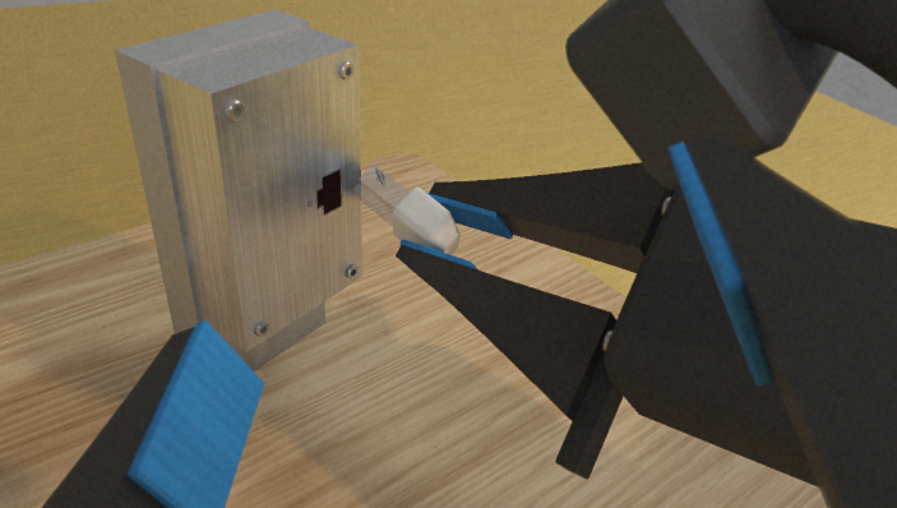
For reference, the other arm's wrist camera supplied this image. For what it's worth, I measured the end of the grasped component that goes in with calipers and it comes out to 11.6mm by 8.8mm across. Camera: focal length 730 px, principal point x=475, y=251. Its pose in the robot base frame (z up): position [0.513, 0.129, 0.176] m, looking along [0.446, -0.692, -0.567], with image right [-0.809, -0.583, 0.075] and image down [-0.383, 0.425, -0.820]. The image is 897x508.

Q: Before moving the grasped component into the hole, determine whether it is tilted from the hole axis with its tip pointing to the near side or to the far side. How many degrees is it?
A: Near side, 15°

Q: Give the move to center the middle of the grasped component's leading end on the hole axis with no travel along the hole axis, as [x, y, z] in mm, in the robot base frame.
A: [0.0, 12.2, 0.1]

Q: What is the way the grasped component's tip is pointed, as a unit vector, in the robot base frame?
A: [0.94, 0.05, 0.34]

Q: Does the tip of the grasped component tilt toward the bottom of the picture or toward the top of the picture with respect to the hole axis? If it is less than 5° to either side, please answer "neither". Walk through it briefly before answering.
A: Tip at x=367, y=180
30 mm back along its center line: x=443, y=242
If it were straight, that would be at x=447, y=216
The difference has a component of 24.7 px toward the bottom of the picture
At about 3.54 px/mm, that's 24.7 / 3.54 = 7.0 mm
Its rear end leans asin(7.0 / 30) = 13° that way, so its tip points toward the top of the picture
=> Up

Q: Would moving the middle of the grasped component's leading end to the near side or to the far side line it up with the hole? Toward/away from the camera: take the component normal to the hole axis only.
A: Near side

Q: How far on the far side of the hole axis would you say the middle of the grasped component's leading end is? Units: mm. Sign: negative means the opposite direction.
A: 9.6

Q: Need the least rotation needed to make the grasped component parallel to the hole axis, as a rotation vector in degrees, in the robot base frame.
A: [0, 20, -3]

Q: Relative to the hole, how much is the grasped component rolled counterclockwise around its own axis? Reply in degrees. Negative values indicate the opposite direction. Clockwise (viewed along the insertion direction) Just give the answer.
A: 26

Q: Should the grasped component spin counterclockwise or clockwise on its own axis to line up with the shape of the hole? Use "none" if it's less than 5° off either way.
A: Clockwise

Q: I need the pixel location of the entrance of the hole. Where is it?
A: x=331, y=192

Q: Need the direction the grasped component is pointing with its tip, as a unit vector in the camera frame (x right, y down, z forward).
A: [-0.76, -0.62, 0.19]

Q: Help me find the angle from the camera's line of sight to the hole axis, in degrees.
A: 51°

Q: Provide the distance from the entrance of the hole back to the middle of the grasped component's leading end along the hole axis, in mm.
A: 2.3 mm

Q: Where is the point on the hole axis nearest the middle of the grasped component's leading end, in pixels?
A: x=337, y=194

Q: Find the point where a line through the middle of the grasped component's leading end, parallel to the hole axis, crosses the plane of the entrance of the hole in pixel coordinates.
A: x=361, y=177

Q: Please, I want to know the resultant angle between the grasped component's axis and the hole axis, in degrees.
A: 20°
